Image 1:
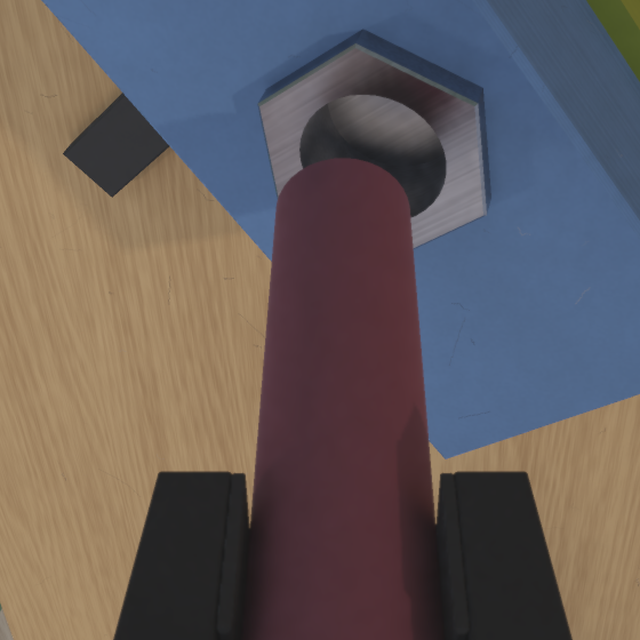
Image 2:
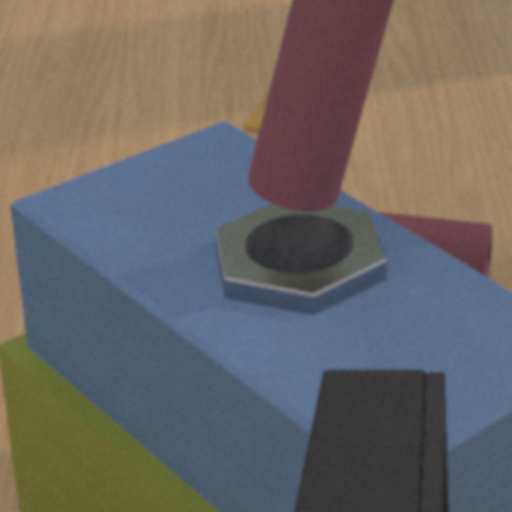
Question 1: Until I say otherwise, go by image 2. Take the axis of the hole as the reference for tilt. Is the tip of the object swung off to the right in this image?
No.
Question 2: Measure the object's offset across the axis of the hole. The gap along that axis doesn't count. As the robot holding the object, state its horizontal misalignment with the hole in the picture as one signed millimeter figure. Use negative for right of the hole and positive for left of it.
+1 mm
